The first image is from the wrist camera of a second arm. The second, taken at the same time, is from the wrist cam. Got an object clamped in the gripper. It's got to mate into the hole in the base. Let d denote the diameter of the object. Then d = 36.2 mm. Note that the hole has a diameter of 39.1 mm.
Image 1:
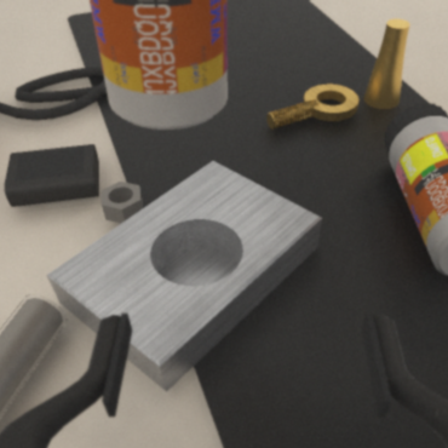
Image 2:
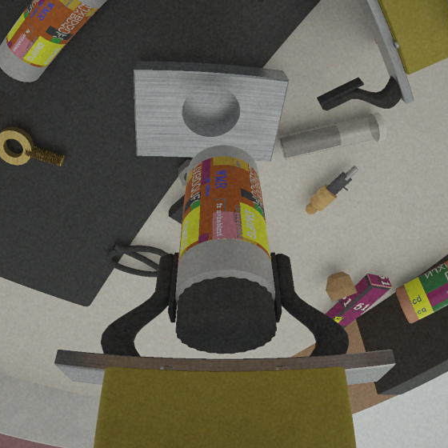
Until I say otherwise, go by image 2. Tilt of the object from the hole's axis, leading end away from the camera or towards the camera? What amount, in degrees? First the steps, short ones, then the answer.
If it were straight, the object would be seen about 37° from end-on
It's seen about 37° from end-on
Its rear end leans 37 - 37 = 0°
=> 0 degrees

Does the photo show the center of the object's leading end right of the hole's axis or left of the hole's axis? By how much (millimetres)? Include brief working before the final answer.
Leading end at [222, 172], hole at [211, 112]
Gap along the axis ≈ 68.3 mm
Pushed straight in, it lands at [215, 113]
Its miss has a component of 4.6 px right
Scale that way ≈ 1.49 px/mm
Offset = 4.6 / 1.49 = 3.1 mm
=> 3.1 mm right

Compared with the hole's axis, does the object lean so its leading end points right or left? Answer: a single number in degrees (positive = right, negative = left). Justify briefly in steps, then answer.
Leading end at [222, 172]
50 mm back along its center line: [224, 246]
If it were straight, that would be at [230, 245]
The difference has a component of 6.7 px left
At about 2.44 px/mm, that's 6.7 / 2.44 = 2.7 mm
Its rear end leans asin(2.7 / 50) = 3° that way, so its leading end points right
=> +3
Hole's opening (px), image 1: [196, 250]
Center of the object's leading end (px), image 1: [169, 102]
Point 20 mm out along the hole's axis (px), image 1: [192, 214]
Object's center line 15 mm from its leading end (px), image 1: [164, 53]
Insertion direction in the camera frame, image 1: [0.00, 0.64, 0.77]
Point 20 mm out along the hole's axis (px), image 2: [212, 126]
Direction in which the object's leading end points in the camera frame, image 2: [-0.02, -0.73, 0.68]
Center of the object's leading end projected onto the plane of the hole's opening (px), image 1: [190, 254]
